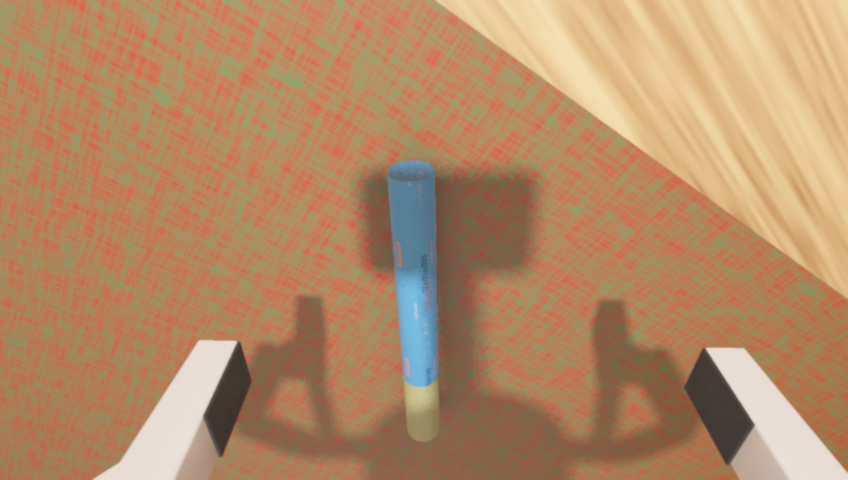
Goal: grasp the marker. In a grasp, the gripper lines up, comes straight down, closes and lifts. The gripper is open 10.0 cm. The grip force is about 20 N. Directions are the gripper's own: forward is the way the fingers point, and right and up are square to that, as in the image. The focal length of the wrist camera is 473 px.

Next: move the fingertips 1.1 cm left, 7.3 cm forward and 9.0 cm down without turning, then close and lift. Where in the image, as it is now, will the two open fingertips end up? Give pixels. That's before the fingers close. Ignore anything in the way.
(313, 375) and (532, 378)

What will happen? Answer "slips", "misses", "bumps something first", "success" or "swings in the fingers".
success

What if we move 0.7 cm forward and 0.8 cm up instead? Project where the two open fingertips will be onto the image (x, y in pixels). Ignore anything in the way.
(249, 316) and (689, 322)

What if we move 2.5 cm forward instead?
(276, 290) and (649, 295)

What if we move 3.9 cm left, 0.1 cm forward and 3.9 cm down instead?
(133, 456) and (500, 461)

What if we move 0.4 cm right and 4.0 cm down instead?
(290, 462) and (659, 468)

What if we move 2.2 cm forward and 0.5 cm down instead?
(275, 312) and (648, 318)

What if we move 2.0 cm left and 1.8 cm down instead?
(180, 410) and (588, 416)

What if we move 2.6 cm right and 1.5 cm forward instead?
(367, 318) and (769, 324)
